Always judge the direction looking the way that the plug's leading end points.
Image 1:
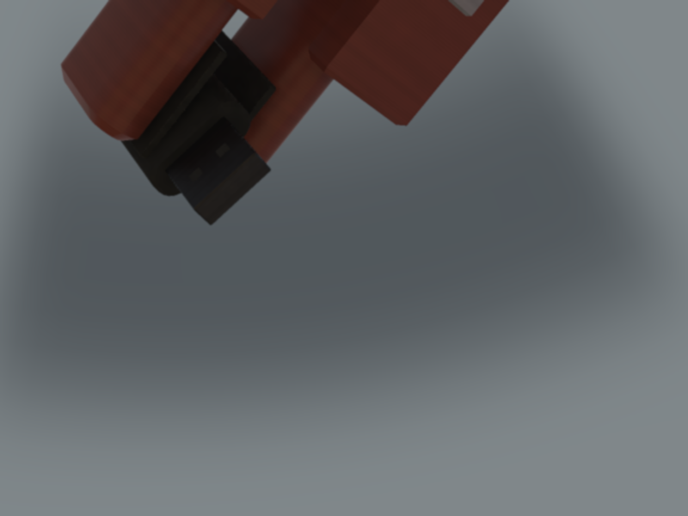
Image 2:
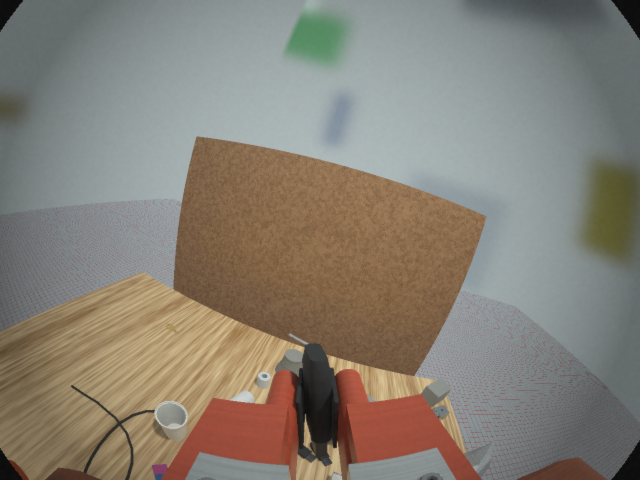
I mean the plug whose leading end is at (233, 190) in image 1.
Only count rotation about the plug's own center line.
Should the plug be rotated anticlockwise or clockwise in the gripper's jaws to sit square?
clockwise
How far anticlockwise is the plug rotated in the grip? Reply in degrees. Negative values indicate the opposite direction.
11
